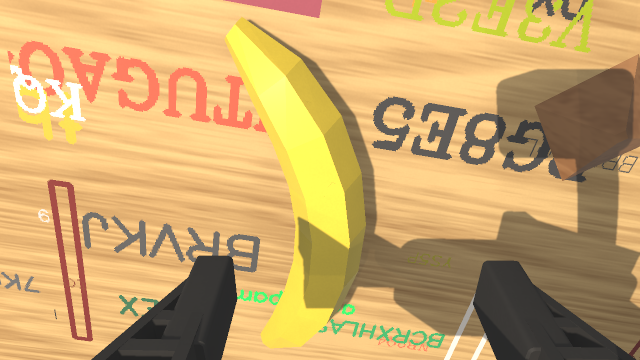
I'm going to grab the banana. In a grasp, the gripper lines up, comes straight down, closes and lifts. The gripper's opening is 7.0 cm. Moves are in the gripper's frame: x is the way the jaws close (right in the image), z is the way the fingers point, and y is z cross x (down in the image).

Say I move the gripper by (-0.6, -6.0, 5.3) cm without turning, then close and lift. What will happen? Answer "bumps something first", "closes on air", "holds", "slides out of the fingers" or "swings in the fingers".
slides out of the fingers

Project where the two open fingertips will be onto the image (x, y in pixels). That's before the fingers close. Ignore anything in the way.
(234, 34) and (443, 37)

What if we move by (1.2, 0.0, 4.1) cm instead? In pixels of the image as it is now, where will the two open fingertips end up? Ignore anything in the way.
(287, 204) and (472, 207)

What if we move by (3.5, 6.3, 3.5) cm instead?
(344, 335) and (504, 338)

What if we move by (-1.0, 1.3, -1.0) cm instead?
(195, 338) and (443, 342)

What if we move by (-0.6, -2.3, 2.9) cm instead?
(227, 162) and (442, 165)

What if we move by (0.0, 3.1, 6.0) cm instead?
(267, 241) and (421, 244)

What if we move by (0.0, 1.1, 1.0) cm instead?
(244, 284) and (460, 288)

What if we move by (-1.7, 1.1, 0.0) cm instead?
(181, 304) and (412, 308)

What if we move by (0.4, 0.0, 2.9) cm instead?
(262, 222) and (461, 225)
